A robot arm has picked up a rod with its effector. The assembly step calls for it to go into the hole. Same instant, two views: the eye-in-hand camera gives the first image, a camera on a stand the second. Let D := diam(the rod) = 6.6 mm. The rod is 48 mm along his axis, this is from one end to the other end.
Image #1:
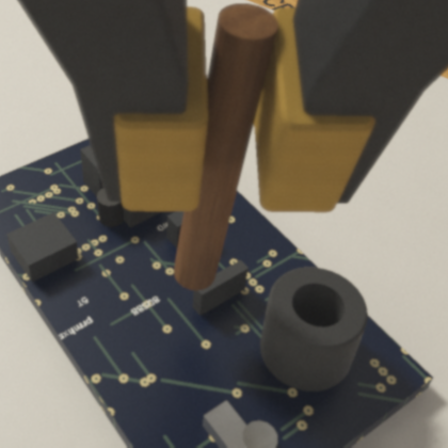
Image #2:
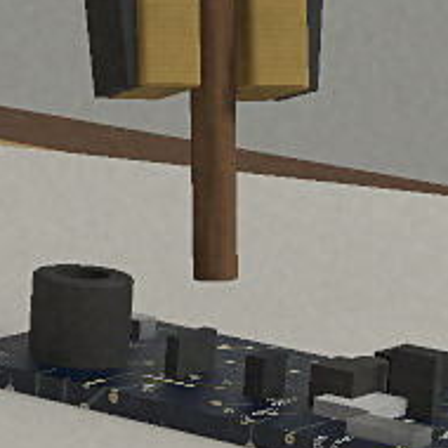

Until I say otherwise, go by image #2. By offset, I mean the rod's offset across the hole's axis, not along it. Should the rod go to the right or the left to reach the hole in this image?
The left
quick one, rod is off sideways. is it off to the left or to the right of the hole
to the right
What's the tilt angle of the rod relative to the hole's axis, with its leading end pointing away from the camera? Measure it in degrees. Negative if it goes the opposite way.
-0.9
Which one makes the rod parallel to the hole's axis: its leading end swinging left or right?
left
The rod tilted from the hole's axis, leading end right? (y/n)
yes
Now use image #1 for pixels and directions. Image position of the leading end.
(194, 272)
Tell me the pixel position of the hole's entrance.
(318, 304)
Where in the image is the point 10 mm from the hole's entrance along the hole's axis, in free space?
(329, 264)
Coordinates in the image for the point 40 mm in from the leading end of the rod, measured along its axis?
(236, 76)
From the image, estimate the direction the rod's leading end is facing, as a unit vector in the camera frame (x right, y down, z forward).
[-0.09, 0.67, 0.73]
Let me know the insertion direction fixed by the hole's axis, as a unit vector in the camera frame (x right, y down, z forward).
[-0.02, 0.71, 0.70]
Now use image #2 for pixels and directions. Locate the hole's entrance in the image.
(83, 273)
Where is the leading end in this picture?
(215, 278)
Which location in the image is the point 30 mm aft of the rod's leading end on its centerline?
(212, 77)
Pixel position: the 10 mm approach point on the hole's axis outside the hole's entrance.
(88, 207)
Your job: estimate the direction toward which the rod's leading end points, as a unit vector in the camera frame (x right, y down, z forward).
[0.03, 0.99, 0.16]
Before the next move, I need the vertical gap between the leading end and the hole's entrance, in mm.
0.5 mm
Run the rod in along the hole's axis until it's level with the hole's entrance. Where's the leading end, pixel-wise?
(215, 281)
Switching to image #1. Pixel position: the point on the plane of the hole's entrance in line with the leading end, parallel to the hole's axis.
(194, 274)
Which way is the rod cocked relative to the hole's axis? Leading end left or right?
left
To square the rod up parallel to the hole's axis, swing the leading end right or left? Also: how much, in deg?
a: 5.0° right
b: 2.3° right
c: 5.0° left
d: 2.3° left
a
